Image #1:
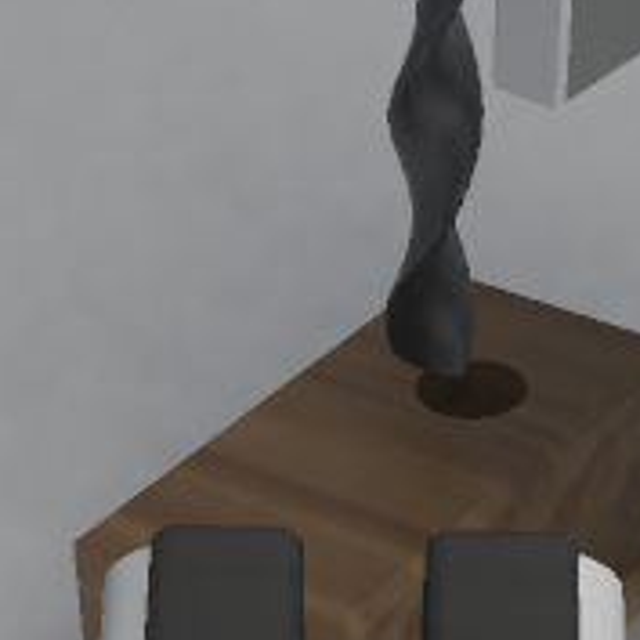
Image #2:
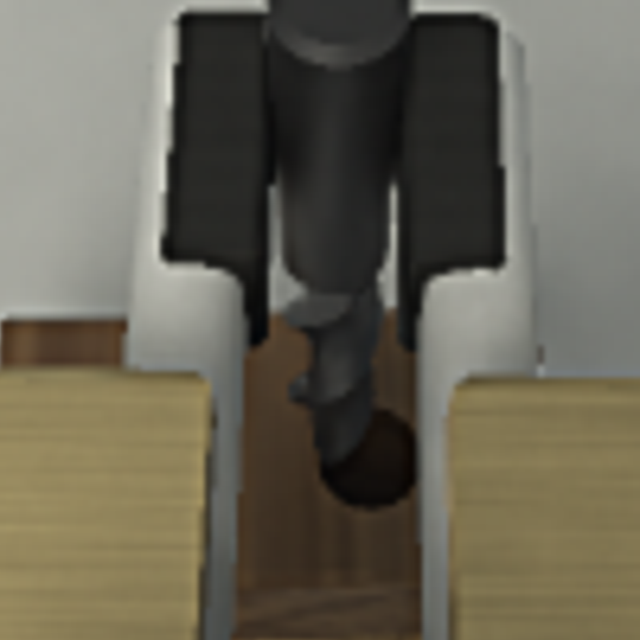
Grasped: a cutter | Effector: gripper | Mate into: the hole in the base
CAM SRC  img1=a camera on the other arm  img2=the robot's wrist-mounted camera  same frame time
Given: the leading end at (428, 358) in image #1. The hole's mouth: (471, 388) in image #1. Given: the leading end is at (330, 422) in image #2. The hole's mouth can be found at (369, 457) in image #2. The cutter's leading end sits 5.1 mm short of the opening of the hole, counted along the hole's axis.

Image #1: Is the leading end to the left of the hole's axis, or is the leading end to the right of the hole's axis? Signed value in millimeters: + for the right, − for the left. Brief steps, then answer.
Leading end at (428, 358), hole at (471, 388)
Gap along the axis ≈ 5.1 mm
Pushed straight in, it lands at (429, 400)
Its miss has a component of 42.4 px to the left
Scale that way ≈ 9.66 px/mm
Offset = 42.4 / 9.66 = 4.4 mm
Answer: -4.4
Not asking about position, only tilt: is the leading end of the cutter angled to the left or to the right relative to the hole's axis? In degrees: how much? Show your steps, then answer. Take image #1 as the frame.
Leading end at (428, 358)
30 mm back along its center line: (436, 97)
If it were straight, that would be at (424, 91)
The difference has a component of 11.2 px to the right
At about 10.42 px/mm, that's 11.2 / 10.42 = 1.1 mm
Its top leans asin(1.1 / 30) = 2° that way, so its leading end points to the left
Answer: left, 2 degrees
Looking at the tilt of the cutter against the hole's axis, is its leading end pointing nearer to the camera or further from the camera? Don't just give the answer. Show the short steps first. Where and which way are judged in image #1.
If it were straight, the cutter would be seen about 59° from end-on
It's seen about 56° from end-on
Its top leans 59 - 56 = 3° nearer to the camera, so its leading end points further from the camera
Answer: further
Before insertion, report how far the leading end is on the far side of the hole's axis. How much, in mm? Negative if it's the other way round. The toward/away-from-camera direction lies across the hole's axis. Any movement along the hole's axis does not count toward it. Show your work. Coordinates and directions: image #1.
Image #1: leading end at (428, 358), hole at (471, 388)
Image #2: leading end at (330, 422), hole at (369, 457)
Let g be the gap along the axis, d the offset away from image #1's camera, and s the offset to the right in image #1
s ≈ -4.4 mm
In image #1 it looks 3.1 mm out along the axis: 0.85 g + 0.53 d = 3.1
In image #2 it looks -4.7 mm across the axis (right is positive): 0.73 d + 0.68 s = -4.7
Solving: g = 5.1 mm, d = -2.3 mm
Answer: -2.3
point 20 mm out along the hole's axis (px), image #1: (470, 218)
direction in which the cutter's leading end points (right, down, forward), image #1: [-0.02, 0.81, 0.59]
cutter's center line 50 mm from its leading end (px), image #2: (333, 253)
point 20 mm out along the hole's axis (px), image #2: (377, 394)
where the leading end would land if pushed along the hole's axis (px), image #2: (329, 438)
